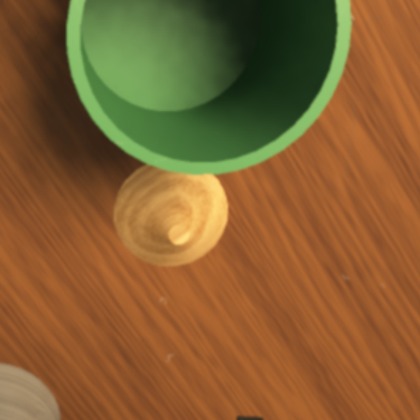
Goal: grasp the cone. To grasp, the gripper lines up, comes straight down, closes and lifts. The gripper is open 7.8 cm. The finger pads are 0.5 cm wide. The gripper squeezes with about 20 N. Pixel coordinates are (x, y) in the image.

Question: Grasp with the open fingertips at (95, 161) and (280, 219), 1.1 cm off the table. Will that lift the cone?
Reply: No
